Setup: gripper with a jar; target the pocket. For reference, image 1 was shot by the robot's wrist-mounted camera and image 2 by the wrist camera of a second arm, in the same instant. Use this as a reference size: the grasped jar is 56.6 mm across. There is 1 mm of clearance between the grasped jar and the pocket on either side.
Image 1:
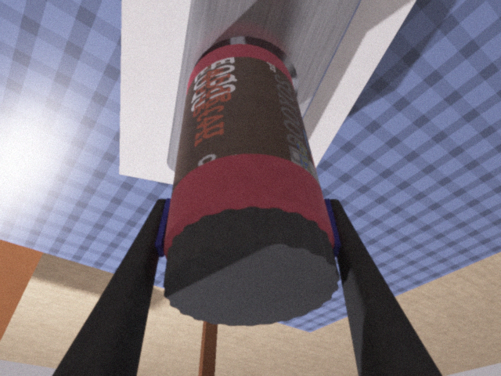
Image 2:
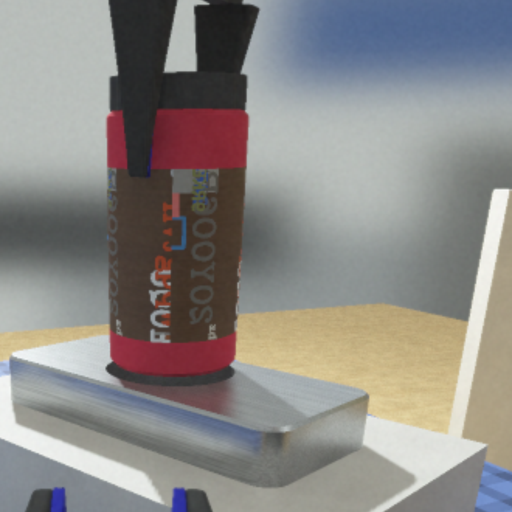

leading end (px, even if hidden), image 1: (240, 94)
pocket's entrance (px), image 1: (244, 90)
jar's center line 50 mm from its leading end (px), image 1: (244, 155)
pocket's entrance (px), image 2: (170, 368)
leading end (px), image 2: (172, 359)
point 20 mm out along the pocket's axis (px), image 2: (171, 324)
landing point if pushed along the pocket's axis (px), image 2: (171, 367)
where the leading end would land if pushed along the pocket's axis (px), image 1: (240, 90)
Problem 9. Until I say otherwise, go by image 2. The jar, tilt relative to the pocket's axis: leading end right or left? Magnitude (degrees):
right, 0.9°
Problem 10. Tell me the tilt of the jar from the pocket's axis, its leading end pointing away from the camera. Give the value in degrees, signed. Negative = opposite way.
+2.6
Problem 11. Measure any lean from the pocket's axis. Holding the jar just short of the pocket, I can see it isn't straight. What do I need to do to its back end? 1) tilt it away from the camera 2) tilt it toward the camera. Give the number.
1
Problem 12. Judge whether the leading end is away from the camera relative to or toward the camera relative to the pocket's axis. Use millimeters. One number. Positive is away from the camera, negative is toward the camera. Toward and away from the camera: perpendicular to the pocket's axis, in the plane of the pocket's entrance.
+2.1
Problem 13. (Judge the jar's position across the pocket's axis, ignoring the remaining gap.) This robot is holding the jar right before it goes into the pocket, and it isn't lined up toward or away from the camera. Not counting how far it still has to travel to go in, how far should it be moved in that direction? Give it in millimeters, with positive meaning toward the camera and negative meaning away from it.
+2.1 mm
